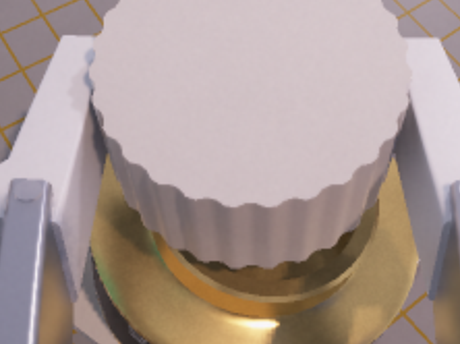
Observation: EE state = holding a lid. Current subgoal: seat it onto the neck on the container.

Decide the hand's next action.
Swing the lid's rear end 8.0 deg right and 2.2 deg away from the camera, pivoting on its bottom. Shift the lid 7.1 mm right and 3.8 mm towards the camera. Then push it straight on.
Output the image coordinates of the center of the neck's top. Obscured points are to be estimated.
(267, 191)
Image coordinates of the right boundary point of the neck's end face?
(373, 224)
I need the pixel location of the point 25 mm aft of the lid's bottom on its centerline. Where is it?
(250, 71)
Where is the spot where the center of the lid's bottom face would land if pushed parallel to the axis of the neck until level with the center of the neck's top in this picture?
(242, 167)
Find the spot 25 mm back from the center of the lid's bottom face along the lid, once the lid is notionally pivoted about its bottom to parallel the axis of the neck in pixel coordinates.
(269, 73)
